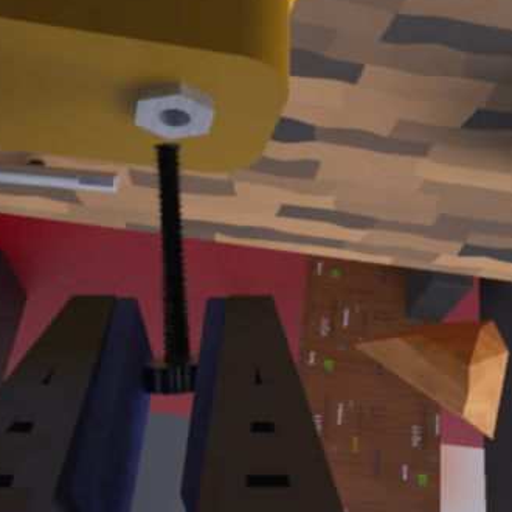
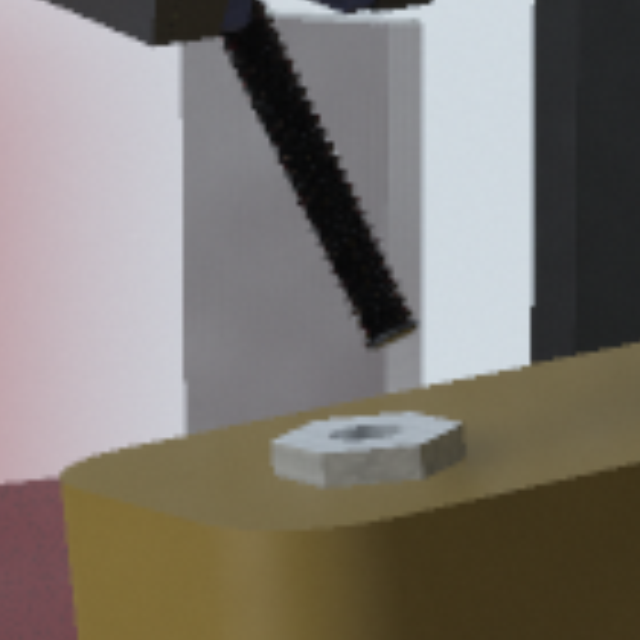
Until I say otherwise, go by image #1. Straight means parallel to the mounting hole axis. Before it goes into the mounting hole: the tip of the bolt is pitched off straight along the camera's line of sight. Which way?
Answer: Toward the lens

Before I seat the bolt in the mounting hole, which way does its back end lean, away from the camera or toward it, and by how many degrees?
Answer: Away from the camera, by 25 degrees.

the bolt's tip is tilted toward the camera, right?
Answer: yes

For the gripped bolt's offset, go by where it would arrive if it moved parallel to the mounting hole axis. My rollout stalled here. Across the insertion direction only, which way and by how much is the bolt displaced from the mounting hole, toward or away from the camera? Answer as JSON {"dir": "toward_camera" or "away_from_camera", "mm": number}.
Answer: {"dir": "toward_camera", "mm": 2}

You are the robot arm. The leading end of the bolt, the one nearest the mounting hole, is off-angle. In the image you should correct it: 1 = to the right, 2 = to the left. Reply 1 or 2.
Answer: 1

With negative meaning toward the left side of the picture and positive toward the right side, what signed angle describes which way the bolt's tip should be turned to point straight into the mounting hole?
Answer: +8°

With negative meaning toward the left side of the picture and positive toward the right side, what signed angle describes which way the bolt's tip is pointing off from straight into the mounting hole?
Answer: -8°
